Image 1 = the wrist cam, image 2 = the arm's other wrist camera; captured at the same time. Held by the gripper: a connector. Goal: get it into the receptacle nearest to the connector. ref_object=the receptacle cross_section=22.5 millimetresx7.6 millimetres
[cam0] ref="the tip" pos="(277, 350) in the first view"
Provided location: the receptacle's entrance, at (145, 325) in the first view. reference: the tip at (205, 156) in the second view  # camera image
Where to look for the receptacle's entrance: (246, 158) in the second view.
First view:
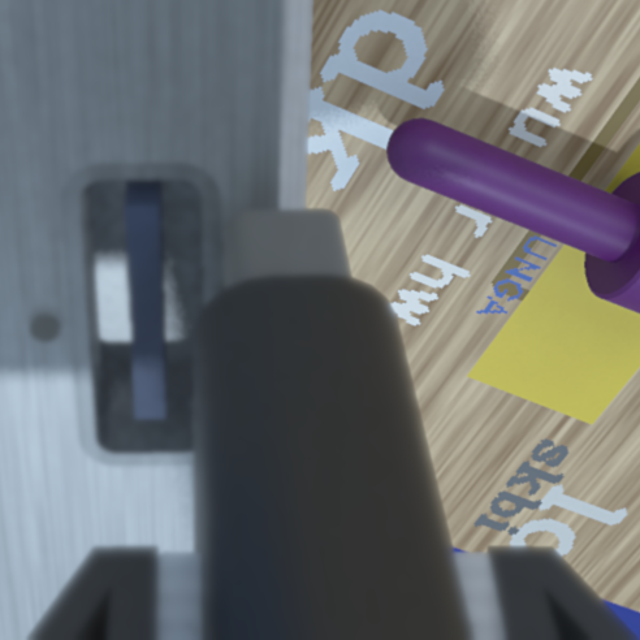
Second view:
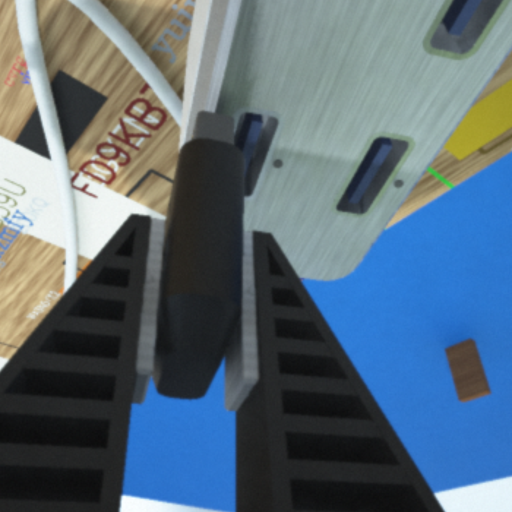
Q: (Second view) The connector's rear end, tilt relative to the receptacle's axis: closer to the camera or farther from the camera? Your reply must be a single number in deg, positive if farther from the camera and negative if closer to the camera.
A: 0
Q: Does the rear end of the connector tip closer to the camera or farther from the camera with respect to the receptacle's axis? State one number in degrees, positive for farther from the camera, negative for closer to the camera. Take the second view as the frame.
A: 0
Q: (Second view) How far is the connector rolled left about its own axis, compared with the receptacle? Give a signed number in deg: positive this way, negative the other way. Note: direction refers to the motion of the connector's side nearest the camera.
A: -1
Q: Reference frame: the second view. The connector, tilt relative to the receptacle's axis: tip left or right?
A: right
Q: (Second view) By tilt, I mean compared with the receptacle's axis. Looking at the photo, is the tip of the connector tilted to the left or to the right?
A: To the right.
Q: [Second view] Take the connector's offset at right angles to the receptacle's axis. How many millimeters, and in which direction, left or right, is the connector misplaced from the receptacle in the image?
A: 8.2 mm, left
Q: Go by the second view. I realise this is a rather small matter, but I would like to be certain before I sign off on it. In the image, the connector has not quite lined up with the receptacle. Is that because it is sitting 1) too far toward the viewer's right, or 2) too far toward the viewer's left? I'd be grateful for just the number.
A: 2
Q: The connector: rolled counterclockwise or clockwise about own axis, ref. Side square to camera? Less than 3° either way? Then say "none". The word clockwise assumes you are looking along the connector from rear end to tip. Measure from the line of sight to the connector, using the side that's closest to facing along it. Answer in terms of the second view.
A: clockwise
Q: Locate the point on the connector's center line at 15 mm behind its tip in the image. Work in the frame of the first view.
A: (298, 514)
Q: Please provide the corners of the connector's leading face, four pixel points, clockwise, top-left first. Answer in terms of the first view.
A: (224, 208), (341, 206), (323, 474), (221, 477)
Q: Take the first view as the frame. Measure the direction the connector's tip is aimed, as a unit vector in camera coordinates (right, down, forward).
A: [-0.04, -0.57, 0.82]
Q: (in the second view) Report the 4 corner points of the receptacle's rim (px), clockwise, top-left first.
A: (241, 110), (280, 117), (251, 197), (217, 192)
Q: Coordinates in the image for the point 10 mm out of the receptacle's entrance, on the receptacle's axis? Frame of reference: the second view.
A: (247, 193)
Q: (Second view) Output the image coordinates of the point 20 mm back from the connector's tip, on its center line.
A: (199, 234)
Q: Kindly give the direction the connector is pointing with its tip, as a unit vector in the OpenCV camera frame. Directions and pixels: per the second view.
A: [0.02, -0.79, 0.61]
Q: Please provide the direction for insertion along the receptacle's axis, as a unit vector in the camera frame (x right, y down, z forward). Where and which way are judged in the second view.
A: [0.00, -0.79, 0.61]
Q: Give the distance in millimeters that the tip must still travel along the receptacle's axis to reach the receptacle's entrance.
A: 2.1 mm
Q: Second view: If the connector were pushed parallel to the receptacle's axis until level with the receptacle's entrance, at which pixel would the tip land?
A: (206, 149)
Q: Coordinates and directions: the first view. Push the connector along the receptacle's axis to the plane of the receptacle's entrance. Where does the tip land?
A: (275, 329)
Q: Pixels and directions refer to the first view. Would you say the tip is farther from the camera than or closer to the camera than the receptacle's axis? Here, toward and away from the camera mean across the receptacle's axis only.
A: farther
